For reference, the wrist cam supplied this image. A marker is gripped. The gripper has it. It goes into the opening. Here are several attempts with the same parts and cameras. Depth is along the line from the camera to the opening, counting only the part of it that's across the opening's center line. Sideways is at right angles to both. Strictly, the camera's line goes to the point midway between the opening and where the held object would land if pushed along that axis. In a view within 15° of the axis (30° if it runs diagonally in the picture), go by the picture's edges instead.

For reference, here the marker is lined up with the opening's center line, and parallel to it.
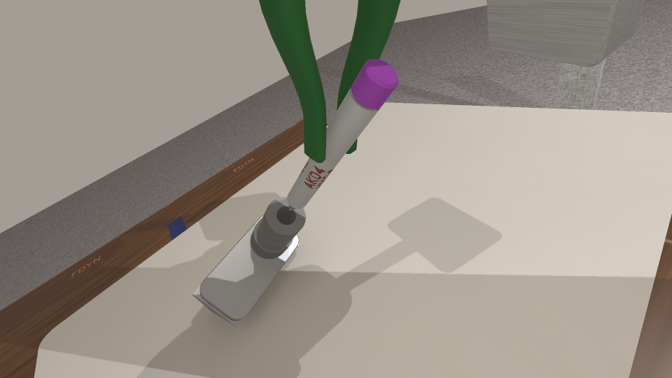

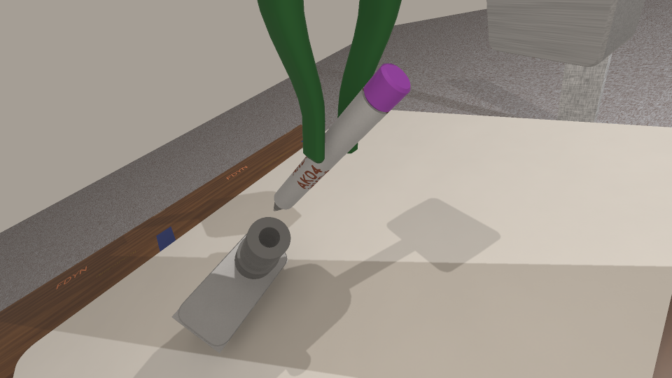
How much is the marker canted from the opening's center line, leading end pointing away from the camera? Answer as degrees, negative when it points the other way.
-5
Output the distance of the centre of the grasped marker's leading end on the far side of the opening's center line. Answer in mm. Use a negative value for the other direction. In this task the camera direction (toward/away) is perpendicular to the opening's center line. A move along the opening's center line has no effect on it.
13
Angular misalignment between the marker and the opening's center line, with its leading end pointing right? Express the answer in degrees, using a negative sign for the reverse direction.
-7
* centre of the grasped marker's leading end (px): [274, 210]
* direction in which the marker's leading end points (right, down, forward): [-0.52, 0.44, 0.73]

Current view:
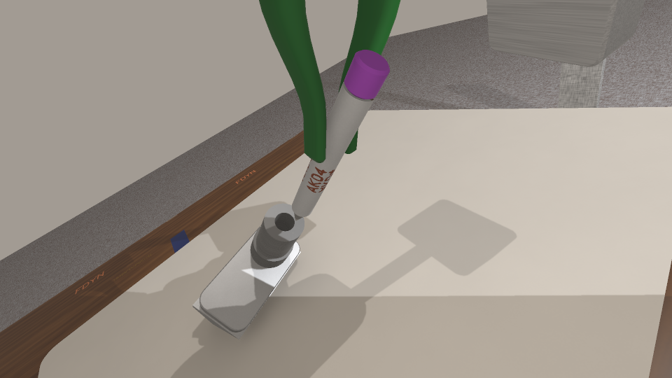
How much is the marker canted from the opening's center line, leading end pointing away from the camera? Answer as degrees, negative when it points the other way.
-2
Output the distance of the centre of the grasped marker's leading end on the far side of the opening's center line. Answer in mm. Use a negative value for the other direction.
0
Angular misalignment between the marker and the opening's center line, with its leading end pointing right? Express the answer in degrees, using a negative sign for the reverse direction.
3
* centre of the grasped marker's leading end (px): [296, 219]
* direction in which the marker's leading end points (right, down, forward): [-0.33, 0.54, 0.78]

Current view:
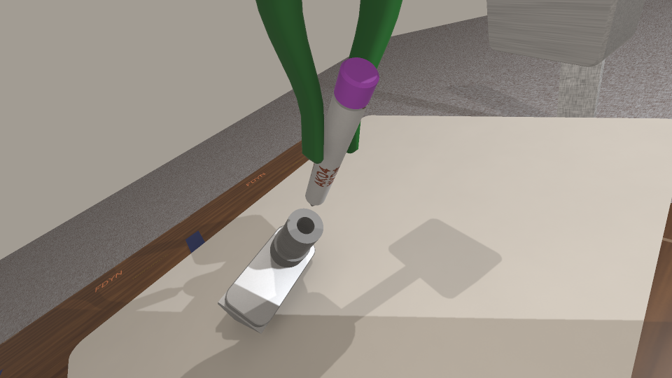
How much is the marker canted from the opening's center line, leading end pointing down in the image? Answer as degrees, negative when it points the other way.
-6
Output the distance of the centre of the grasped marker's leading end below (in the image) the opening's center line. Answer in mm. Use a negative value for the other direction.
-4
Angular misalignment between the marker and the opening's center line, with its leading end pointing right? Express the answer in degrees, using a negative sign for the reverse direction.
9
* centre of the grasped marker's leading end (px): [312, 205]
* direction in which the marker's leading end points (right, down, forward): [-0.21, 0.42, 0.89]

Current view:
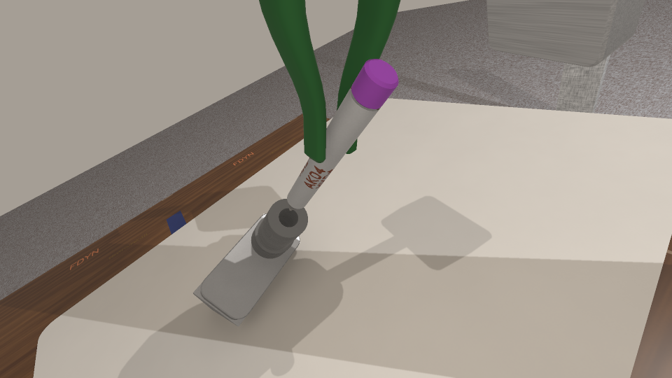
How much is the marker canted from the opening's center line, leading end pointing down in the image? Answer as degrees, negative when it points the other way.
2
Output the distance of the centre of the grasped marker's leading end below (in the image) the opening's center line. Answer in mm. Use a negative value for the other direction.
-2
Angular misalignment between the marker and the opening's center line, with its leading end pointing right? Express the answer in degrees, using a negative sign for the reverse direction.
1
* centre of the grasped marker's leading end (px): [290, 209]
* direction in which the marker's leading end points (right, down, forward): [-0.39, 0.44, 0.81]

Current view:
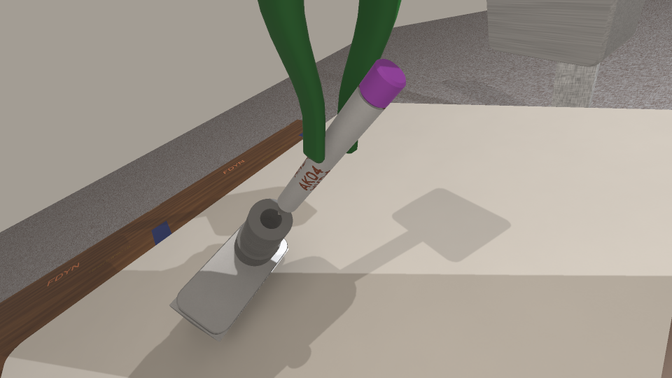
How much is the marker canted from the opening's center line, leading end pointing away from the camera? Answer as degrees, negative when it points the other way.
-4
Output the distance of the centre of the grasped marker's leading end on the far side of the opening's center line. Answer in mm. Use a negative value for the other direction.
5
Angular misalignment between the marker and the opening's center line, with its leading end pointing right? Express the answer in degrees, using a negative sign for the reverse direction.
-4
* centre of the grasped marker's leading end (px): [278, 214]
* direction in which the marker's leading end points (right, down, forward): [-0.48, 0.48, 0.74]

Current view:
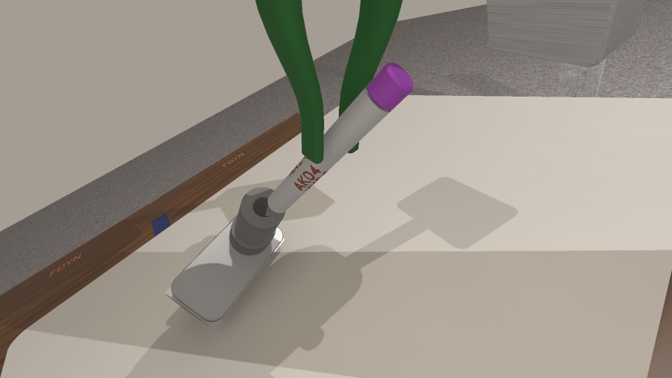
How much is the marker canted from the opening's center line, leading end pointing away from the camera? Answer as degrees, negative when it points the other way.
-8
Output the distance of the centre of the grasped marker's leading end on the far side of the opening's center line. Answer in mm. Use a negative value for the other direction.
-4
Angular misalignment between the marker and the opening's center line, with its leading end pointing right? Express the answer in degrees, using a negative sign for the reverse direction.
-10
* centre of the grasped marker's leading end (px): [266, 214]
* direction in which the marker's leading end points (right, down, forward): [-0.57, 0.47, 0.67]

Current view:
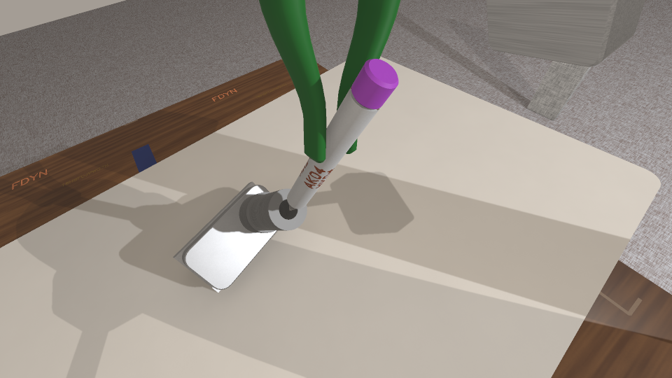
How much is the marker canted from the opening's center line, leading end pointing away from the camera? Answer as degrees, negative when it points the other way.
7
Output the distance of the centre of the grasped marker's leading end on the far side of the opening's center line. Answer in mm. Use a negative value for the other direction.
0
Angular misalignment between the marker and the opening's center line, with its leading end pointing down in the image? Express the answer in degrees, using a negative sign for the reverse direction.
20
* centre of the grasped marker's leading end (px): [290, 209]
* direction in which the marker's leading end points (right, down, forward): [-0.39, 0.44, 0.81]
